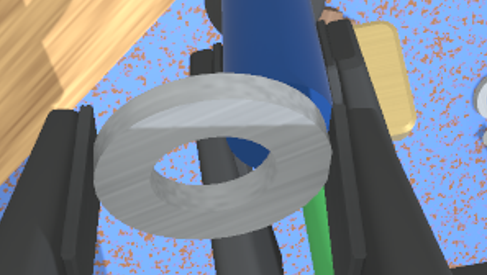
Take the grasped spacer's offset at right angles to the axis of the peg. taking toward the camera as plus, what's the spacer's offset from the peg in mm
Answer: +4.5 mm
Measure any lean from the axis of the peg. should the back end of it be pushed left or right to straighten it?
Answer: left
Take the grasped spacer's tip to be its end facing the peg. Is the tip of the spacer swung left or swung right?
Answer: It's swung left.
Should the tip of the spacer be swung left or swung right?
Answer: It should be swung right.
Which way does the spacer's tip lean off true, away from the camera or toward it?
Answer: Toward
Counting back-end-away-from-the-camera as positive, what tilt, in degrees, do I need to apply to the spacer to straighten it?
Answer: -17 degrees
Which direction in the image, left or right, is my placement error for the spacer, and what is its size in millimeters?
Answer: Left, 9.3 mm
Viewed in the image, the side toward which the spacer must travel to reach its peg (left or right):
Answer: Right
